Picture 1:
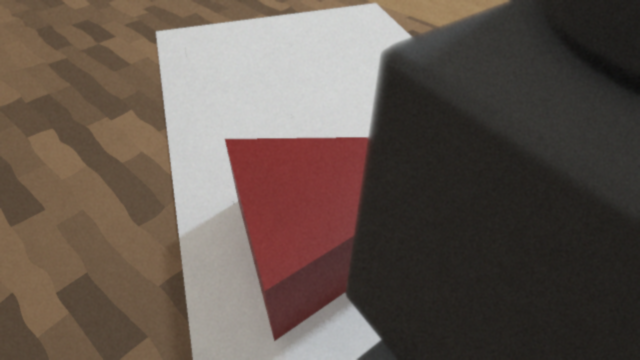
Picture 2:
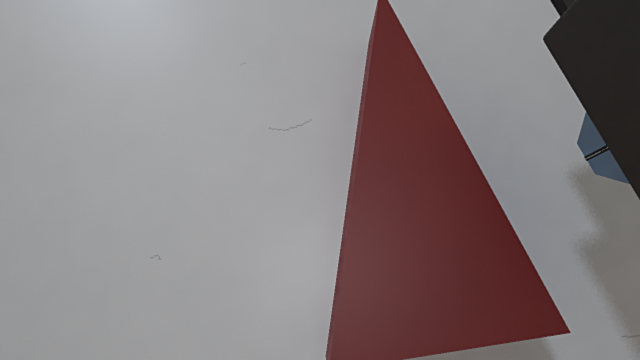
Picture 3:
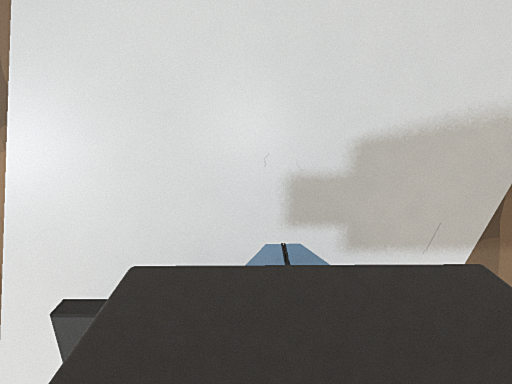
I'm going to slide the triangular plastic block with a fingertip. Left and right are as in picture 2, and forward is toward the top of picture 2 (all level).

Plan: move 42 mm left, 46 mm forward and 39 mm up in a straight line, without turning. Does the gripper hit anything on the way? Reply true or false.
false
